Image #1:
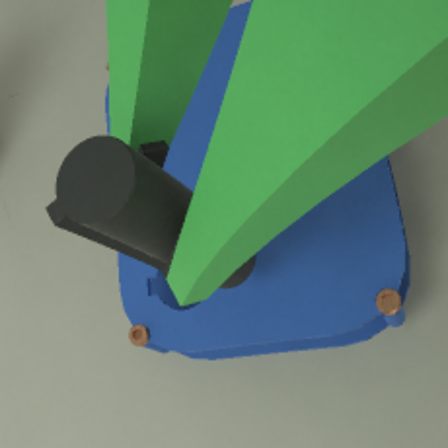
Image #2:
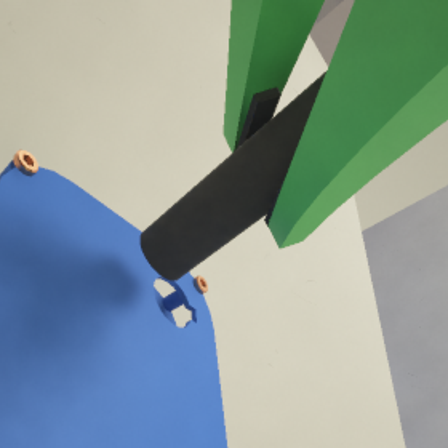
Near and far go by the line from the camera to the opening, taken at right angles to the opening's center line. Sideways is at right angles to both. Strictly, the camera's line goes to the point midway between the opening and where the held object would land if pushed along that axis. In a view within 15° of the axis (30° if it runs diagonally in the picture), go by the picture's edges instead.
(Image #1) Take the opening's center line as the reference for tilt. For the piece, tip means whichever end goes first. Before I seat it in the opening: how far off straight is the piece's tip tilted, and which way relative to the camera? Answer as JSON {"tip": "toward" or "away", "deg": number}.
{"tip": "away", "deg": 4}
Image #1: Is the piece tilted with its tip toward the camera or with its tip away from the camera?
It's tilted 4° with its tip away from the camera.
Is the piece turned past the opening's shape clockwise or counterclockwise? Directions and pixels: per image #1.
counterclockwise
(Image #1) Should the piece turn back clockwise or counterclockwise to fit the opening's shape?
clockwise
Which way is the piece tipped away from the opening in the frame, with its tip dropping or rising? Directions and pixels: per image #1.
rising
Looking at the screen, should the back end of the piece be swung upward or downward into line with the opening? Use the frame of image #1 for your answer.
upward
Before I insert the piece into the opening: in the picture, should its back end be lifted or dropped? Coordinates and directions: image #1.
Lifted
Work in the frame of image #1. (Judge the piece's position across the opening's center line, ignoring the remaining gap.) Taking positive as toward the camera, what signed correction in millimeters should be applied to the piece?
-11.8 mm
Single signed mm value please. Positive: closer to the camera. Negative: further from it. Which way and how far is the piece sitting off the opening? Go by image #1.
11.8
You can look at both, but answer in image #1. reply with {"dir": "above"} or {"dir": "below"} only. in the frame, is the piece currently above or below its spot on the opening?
{"dir": "above"}
